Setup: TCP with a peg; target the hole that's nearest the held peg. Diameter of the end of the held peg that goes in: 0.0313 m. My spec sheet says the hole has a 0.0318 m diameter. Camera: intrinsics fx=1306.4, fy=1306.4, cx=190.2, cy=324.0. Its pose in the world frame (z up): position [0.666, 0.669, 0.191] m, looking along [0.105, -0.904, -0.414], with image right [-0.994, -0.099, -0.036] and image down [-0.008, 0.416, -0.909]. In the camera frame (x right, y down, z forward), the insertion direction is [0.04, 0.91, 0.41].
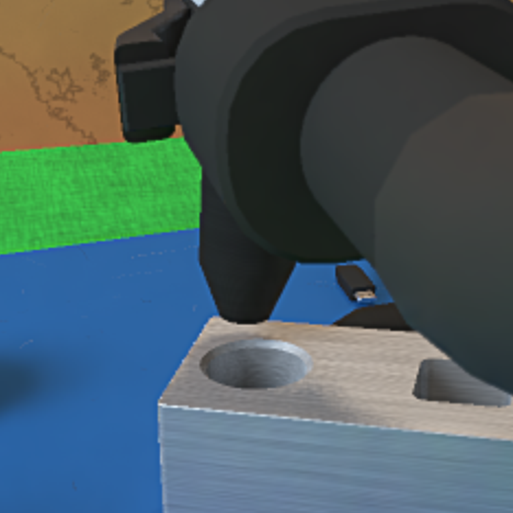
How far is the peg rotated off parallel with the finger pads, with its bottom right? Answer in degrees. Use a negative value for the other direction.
-7
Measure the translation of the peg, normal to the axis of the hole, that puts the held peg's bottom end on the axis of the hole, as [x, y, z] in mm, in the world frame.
[-4.7, 17.8, 0.0]
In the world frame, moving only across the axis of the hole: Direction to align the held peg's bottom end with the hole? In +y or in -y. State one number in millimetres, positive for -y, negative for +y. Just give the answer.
-17.8
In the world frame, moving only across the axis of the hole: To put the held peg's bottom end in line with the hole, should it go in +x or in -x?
-x
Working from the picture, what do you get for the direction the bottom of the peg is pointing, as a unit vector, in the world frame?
[0.06, 0.02, -1.00]
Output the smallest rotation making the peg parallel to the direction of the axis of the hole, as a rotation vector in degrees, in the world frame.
[-1, 4, 0]
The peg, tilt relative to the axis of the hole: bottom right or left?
Left
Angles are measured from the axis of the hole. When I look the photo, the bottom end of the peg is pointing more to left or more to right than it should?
left
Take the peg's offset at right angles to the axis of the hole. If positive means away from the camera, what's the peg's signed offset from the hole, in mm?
+18.1 mm
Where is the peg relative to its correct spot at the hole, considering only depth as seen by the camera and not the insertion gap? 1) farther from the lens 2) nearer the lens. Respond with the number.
1
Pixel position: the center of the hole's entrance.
(256, 363)
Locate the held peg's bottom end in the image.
(244, 314)
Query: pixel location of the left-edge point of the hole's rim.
(206, 364)
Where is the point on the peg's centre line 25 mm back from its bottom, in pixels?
(248, 242)
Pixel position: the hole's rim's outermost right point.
(306, 362)
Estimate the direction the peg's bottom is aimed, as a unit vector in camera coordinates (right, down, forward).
[-0.03, 0.91, 0.40]
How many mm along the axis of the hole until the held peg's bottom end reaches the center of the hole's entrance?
8.8 mm
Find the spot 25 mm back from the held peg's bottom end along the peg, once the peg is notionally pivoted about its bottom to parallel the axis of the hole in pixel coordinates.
(243, 242)
